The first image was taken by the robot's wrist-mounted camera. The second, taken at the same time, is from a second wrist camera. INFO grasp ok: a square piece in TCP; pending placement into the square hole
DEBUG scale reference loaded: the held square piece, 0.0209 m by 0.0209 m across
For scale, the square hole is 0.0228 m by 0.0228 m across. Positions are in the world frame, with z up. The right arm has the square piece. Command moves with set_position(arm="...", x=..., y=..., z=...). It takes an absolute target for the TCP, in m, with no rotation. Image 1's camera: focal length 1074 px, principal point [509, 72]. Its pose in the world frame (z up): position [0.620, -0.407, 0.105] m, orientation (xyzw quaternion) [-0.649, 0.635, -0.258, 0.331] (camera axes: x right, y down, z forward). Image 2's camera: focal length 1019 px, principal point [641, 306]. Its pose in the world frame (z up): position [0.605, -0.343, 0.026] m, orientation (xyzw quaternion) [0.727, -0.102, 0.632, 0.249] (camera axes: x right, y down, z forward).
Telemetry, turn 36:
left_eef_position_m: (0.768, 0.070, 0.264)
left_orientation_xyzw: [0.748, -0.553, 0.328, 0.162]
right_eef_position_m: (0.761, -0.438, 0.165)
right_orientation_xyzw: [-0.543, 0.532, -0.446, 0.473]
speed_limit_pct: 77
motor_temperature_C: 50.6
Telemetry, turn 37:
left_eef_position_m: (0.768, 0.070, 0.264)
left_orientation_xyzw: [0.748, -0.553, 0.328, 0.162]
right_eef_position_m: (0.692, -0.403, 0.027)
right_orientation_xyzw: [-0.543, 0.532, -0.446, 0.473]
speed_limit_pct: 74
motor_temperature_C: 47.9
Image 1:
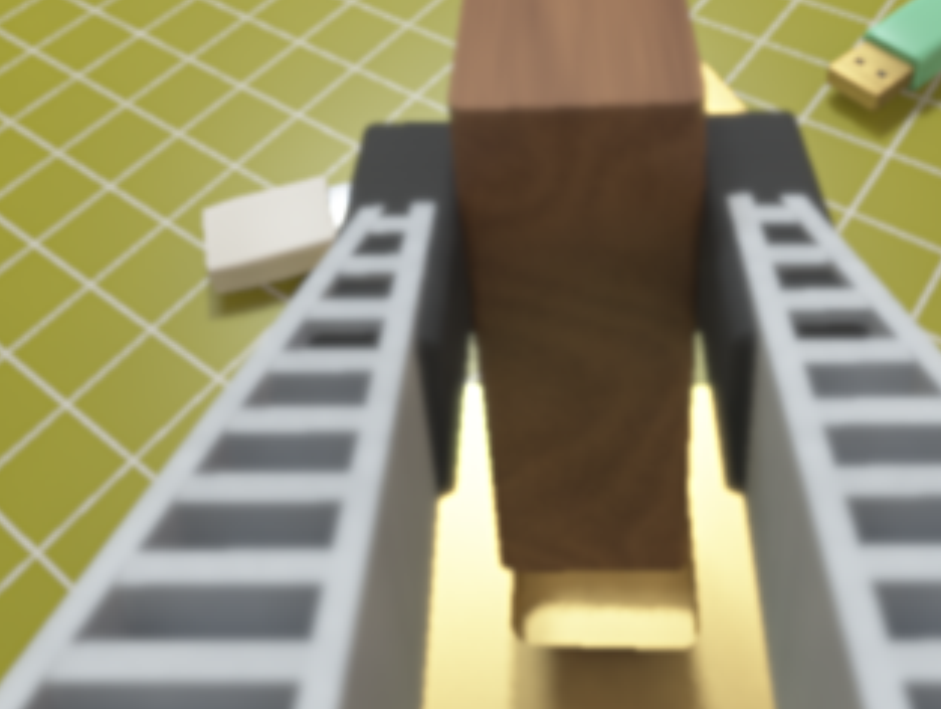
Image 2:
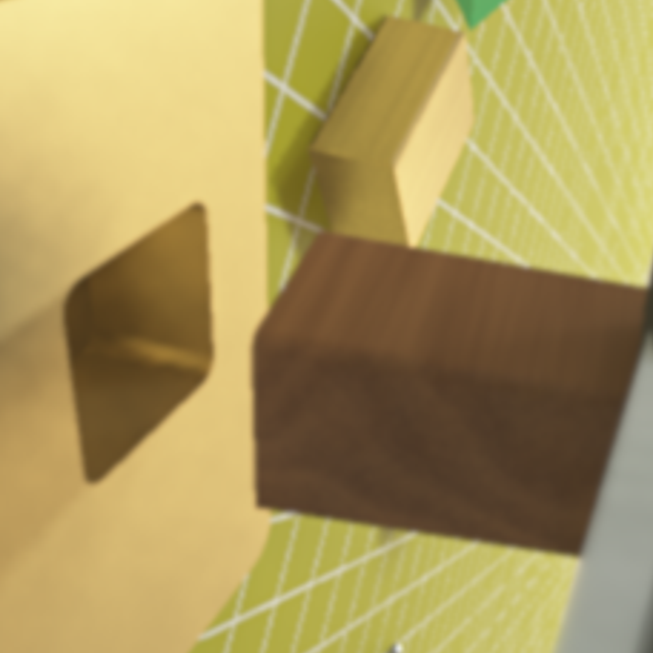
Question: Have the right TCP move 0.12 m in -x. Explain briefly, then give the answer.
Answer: Now at (0.692, -0.403, 0.027)
Move by (-0.120, 0.000, 0.000)
x: 0.692 - 0.120 = 0.572
y: -0.403 + 0.000 = -0.403
z: 0.027 + 0.000 = 0.027
Answer: set_position(arm="right", x=0.572, y=-0.403, z=0.027)
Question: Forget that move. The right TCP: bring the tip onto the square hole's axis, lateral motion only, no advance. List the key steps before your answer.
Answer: Now at (0.692, -0.403, 0.027)
Move by (0.000, -0.001, 0.000)
x: 0.692 + 0.000 = 0.692
y: -0.403 - 0.001 = -0.404
z: 0.027 + 0.000 = 0.027
Answer: set_position(arm="right", x=0.692, y=-0.404, z=0.027)
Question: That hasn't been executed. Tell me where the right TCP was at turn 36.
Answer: (0.761, -0.438, 0.165)
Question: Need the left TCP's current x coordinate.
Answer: 0.768 m
